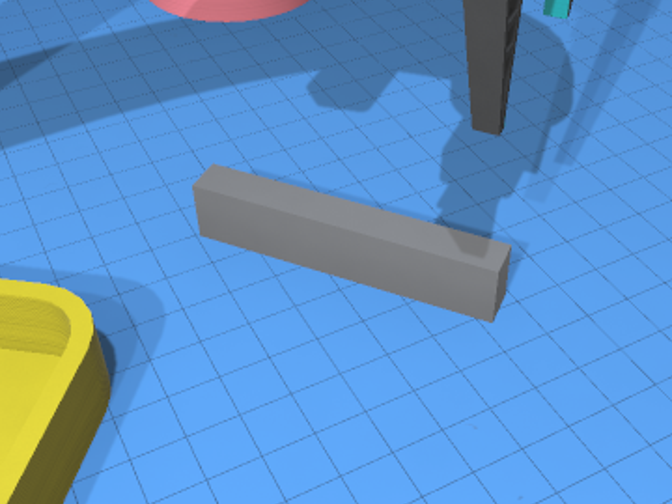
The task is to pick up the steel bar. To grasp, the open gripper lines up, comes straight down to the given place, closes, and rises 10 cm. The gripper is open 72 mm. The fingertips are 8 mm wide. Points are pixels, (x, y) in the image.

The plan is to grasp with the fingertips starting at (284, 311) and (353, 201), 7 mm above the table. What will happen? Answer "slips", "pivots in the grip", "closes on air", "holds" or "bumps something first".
holds
